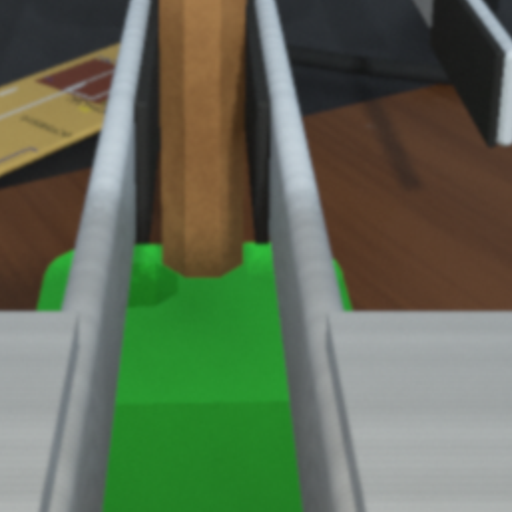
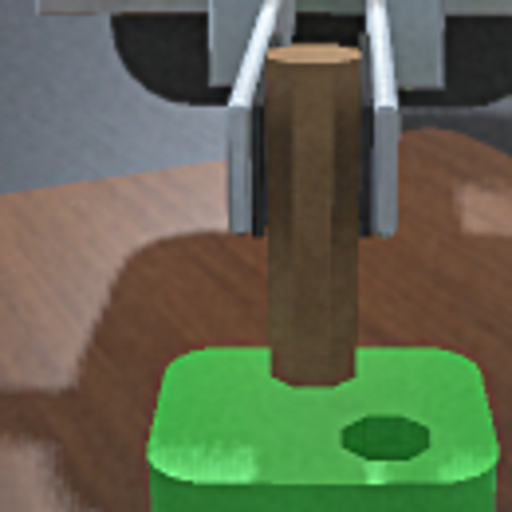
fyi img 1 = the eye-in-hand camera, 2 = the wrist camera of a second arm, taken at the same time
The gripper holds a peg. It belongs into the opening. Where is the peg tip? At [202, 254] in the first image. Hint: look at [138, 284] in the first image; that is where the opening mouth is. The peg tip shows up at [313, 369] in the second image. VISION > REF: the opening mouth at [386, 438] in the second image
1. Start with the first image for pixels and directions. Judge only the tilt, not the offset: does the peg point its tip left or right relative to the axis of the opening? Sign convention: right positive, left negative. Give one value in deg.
0
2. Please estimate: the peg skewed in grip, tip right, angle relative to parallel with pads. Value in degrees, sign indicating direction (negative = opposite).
0
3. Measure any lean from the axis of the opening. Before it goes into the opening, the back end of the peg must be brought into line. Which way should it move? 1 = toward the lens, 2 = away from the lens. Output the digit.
2
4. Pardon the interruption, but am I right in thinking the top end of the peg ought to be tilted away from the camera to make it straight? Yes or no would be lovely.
Yes
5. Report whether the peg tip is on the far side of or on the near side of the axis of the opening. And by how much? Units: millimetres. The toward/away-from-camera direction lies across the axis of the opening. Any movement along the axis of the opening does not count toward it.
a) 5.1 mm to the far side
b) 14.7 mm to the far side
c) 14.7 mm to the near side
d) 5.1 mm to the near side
d
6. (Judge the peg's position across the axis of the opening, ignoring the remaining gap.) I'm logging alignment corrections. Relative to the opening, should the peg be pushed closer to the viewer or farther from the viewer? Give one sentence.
It should be pushed farther from the viewer.
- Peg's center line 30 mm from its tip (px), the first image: [202, 67]
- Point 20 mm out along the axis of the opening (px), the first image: [136, 165]
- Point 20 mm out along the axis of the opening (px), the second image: [389, 303]
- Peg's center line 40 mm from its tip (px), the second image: [313, 79]
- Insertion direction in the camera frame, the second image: [0.00, 0.95, 0.31]
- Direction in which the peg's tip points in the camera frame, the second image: [0.00, 0.96, 0.27]
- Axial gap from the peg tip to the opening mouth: 7.9 mm
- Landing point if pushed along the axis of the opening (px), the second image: [313, 419]
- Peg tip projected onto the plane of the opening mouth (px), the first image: [202, 302]
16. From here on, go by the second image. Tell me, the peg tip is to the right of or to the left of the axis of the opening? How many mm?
Left, 9.9 mm
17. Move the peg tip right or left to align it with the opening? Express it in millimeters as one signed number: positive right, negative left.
9.9
